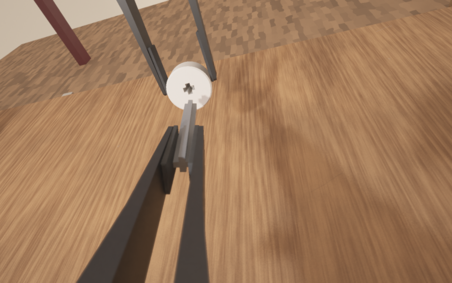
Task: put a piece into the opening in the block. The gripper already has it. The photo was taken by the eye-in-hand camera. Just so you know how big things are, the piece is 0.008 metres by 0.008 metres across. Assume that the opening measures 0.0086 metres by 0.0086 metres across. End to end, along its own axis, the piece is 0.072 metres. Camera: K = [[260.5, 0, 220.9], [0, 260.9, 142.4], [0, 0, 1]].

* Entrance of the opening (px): [189, 88]
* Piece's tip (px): [190, 105]
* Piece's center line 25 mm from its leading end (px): [188, 120]
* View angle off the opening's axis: 19 deg
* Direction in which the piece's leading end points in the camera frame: [-0.05, -0.49, 0.87]
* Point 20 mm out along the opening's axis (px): [186, 98]
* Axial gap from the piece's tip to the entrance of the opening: 2.34 cm
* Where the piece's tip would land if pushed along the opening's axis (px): [193, 94]

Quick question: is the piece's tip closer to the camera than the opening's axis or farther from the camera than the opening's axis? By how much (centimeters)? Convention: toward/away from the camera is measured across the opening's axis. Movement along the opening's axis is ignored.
0.30 cm farther

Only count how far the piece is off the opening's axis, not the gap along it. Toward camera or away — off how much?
3.0 mm away from the camera.

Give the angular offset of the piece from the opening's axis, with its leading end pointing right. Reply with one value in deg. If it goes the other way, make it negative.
-2

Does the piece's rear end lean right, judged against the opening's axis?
Yes

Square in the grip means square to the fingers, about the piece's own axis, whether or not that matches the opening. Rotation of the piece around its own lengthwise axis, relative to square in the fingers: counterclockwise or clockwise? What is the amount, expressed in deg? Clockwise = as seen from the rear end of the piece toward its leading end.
0 deg

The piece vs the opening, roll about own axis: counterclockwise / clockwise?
Clockwise

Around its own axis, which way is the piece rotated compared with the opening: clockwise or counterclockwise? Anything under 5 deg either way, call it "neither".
Clockwise

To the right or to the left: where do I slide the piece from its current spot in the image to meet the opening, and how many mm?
To the left, 4.1 mm

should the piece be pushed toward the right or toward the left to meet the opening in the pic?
toward the left
